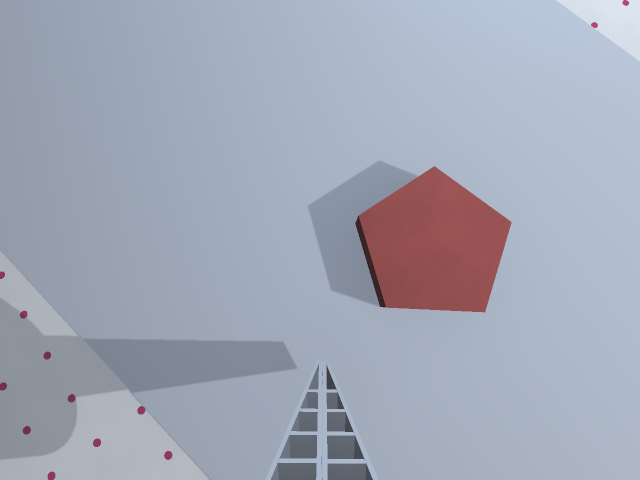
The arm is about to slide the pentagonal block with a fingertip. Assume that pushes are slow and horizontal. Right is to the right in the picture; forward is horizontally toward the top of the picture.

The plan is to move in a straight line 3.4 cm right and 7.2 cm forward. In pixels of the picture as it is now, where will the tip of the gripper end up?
(392, 219)

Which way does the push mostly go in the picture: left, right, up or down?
up

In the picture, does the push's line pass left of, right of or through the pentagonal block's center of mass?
Left of it

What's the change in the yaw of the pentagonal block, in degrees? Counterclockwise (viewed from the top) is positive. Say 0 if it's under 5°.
-21
